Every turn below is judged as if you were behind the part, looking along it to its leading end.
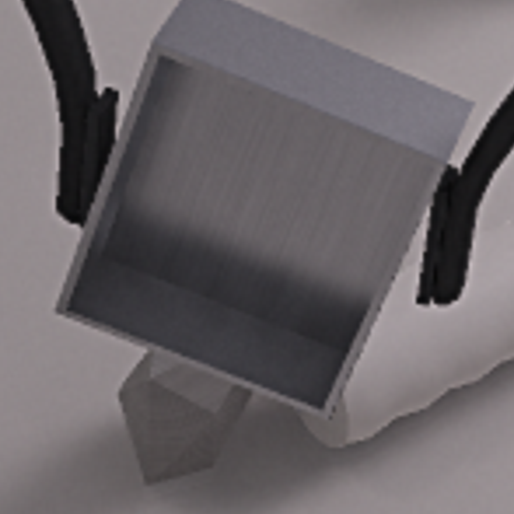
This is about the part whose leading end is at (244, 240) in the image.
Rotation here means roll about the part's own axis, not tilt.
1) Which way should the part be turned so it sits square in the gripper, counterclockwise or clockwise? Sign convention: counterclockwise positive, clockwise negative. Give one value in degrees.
-13
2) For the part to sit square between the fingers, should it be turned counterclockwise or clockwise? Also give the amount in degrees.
13 degrees clockwise
